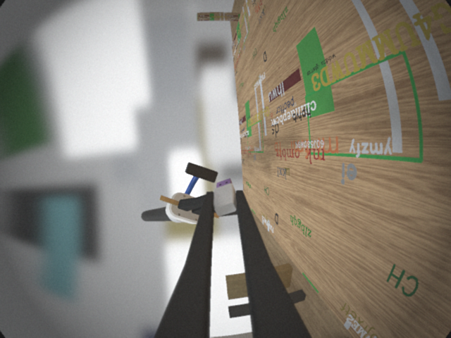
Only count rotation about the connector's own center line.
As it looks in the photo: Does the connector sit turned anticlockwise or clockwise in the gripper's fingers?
Anticlockwise
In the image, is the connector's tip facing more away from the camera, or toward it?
Away
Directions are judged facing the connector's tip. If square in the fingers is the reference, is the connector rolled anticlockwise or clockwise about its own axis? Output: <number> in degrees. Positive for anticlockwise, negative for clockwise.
-20
